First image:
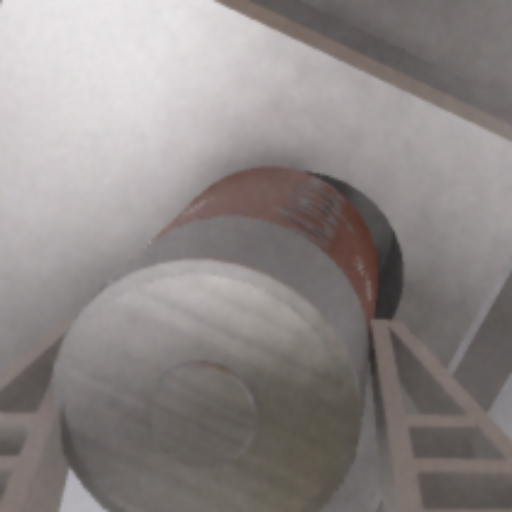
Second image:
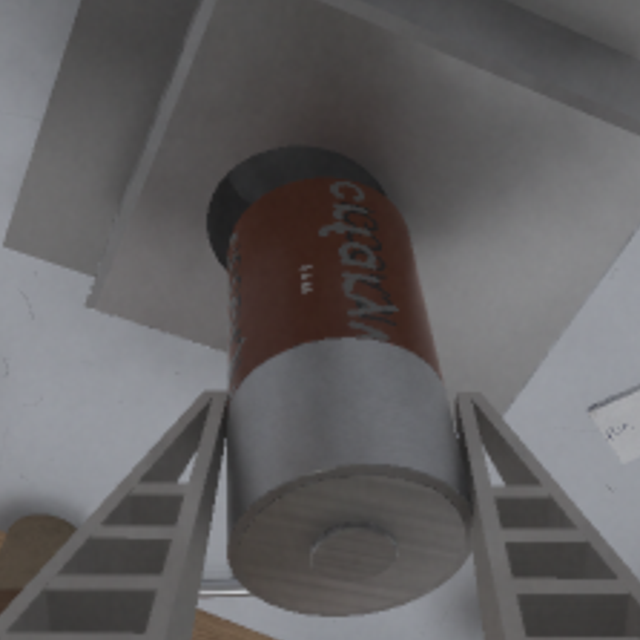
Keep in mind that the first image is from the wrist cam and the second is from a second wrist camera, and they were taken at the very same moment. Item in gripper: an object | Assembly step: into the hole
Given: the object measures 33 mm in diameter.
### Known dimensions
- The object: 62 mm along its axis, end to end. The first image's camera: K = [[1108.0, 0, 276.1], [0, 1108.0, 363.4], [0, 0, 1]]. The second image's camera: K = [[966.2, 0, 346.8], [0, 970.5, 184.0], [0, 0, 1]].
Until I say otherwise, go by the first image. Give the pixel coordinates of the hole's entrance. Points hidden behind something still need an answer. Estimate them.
(296, 277)
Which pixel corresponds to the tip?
(272, 272)
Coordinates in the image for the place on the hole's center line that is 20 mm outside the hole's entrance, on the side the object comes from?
(294, 321)
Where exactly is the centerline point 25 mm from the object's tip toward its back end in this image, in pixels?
(250, 316)
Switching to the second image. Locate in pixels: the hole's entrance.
(300, 227)
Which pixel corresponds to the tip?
(319, 250)
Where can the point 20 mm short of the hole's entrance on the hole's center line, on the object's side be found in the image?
(296, 294)
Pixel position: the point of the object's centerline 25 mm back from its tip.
(331, 349)
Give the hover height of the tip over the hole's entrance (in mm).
4.2
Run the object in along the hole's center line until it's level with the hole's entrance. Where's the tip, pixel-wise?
(320, 237)
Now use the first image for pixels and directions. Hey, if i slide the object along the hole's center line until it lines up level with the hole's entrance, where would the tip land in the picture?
(273, 264)
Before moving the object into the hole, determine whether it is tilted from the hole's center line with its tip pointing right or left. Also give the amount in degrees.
5° right
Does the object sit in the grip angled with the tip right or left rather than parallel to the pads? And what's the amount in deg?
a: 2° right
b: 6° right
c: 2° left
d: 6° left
b
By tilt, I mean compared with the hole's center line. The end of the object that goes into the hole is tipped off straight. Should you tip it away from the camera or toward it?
toward
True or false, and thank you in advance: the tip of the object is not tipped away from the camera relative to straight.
False
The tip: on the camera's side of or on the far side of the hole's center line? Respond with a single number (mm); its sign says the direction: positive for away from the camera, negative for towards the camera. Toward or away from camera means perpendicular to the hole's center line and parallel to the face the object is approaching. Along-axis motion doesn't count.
-1.9
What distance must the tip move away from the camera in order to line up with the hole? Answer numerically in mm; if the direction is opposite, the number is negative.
1.9
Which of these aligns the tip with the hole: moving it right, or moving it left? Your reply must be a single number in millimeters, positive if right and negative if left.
3.8
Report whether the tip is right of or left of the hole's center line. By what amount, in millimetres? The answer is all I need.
3.8 mm left
